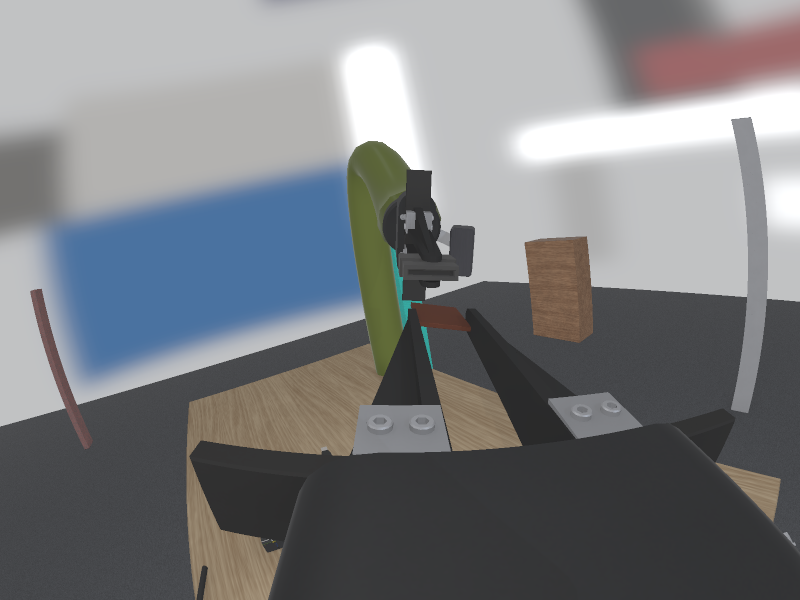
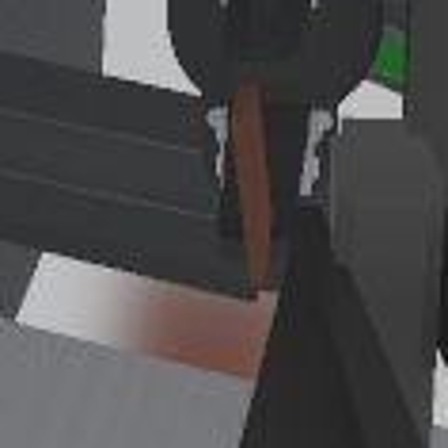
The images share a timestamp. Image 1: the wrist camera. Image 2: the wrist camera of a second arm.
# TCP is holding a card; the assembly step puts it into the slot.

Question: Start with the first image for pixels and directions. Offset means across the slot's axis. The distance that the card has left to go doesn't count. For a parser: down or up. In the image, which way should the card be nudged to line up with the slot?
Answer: up

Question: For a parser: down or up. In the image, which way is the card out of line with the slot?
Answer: down

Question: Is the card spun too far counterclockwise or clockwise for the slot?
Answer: Clockwise

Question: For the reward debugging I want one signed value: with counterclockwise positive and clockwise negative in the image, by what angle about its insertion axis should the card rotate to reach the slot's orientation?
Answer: 6°

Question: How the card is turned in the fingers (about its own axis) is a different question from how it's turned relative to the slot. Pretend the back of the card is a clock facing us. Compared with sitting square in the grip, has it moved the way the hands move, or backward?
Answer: It has moved the way the hands move, 8°.

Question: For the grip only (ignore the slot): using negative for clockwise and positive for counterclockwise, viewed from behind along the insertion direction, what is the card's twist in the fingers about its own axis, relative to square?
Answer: -8°

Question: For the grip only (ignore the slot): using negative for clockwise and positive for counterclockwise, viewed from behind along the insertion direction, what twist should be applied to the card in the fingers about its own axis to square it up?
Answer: 8°

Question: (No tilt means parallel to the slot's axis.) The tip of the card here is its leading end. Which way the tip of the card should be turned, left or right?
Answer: It should be turned to the right.

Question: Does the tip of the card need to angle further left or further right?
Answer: Further right

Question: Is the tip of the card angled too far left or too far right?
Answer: Too far left
